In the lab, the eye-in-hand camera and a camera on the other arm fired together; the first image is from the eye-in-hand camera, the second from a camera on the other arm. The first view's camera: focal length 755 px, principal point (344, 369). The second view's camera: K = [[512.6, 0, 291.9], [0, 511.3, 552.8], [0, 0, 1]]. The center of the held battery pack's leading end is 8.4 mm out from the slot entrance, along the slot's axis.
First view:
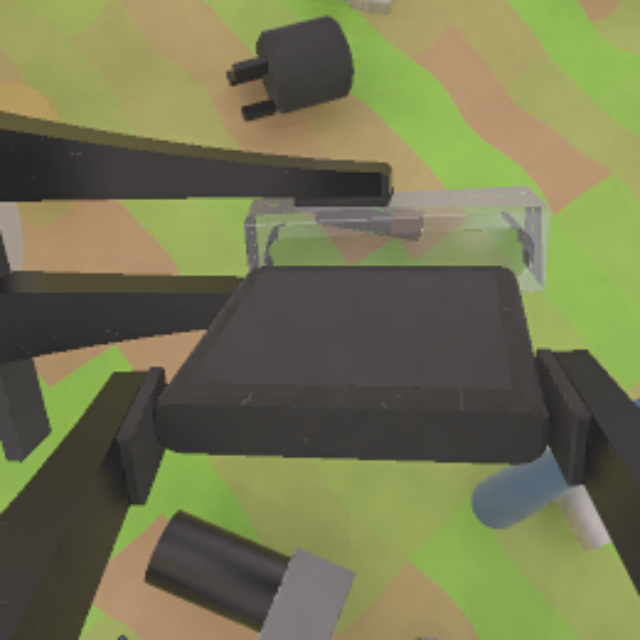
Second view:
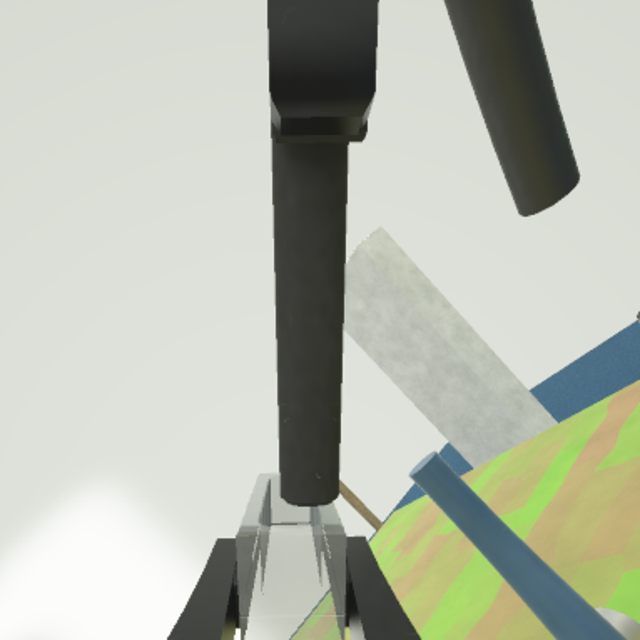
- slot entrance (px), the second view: (290, 494)
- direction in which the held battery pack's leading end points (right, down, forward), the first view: [0.13, -0.45, 0.89]
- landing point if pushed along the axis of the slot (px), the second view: (305, 498)

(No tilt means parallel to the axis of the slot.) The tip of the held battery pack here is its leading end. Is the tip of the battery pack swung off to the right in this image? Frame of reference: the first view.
Yes.

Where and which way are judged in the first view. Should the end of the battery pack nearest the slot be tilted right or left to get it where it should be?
left
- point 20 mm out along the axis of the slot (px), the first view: (405, 290)

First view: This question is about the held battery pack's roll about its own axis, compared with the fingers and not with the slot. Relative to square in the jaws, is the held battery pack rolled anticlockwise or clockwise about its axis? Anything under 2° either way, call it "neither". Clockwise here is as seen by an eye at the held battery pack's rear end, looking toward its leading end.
neither

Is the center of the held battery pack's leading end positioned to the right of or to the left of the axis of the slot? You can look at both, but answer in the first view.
left

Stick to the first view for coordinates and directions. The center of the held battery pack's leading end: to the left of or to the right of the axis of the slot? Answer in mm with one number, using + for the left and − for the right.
5.3

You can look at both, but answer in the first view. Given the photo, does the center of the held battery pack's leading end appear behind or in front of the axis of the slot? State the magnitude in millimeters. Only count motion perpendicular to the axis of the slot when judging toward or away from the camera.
2.5 mm behind

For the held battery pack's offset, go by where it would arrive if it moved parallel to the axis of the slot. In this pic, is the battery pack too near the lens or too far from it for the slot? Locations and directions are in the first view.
Too far
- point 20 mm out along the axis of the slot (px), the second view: (288, 406)
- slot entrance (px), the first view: (397, 259)
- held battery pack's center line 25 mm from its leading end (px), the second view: (304, 338)
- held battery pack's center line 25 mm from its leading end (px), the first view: (367, 334)
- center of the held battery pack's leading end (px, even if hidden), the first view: (378, 287)
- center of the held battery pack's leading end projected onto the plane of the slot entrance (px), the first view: (376, 274)
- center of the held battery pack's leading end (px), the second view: (305, 460)
